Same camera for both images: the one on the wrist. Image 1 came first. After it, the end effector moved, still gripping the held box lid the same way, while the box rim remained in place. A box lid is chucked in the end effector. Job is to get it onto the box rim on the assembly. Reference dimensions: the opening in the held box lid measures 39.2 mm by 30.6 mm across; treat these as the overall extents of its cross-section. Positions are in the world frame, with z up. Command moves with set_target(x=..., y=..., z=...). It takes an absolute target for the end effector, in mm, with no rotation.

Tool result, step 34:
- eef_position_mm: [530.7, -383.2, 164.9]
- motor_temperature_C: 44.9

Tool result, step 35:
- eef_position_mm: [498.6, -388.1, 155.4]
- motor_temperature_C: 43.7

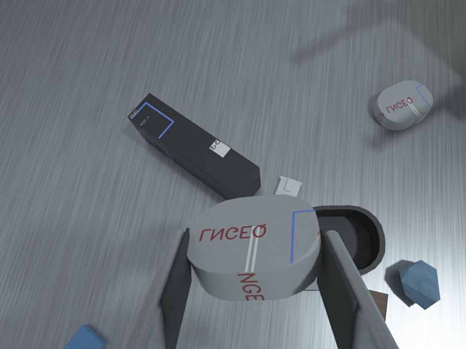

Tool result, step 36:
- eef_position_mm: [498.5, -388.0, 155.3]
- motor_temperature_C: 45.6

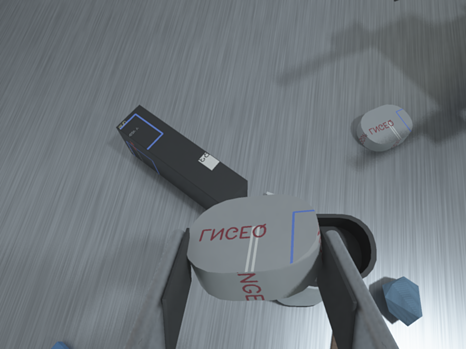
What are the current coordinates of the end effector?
[498.5, -388.0, 155.3]
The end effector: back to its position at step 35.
set_target(x=498.6, y=-388.1, z=155.4)
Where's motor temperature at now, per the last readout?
45.6 C
